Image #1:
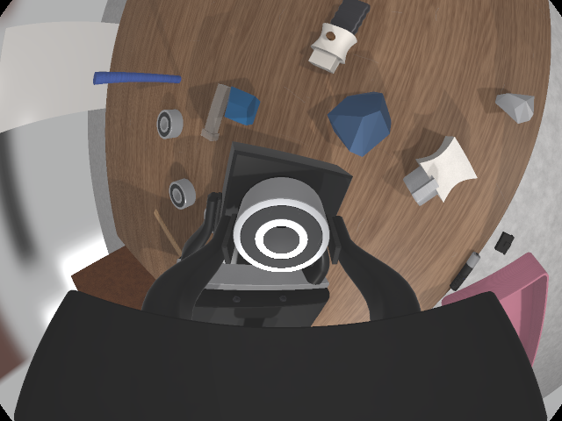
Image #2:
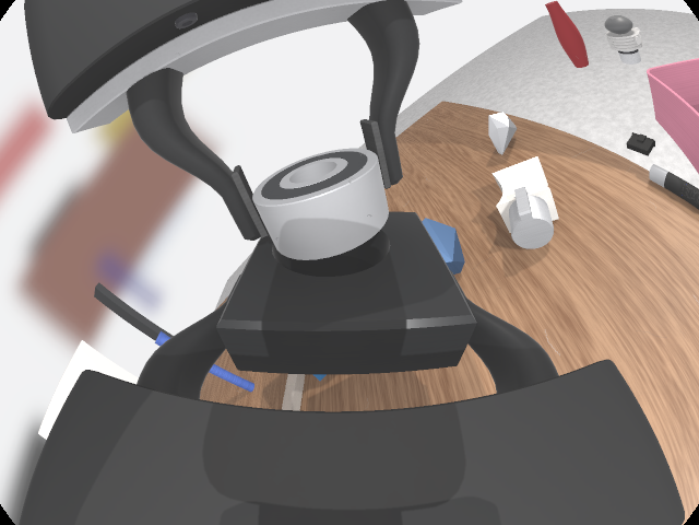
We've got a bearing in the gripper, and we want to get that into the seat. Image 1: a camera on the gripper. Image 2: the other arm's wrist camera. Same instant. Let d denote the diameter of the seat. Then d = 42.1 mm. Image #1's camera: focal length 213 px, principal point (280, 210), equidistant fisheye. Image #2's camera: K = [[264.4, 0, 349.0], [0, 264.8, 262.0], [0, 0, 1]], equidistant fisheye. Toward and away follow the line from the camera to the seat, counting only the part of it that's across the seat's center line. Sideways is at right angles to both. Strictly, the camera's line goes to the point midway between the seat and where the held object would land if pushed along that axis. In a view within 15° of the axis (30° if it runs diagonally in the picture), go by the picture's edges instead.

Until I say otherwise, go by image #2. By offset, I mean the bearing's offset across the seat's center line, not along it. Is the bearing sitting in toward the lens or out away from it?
out

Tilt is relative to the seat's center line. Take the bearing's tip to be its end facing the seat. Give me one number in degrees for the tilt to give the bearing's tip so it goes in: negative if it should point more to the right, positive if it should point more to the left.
+14°

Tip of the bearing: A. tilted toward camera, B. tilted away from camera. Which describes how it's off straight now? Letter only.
B
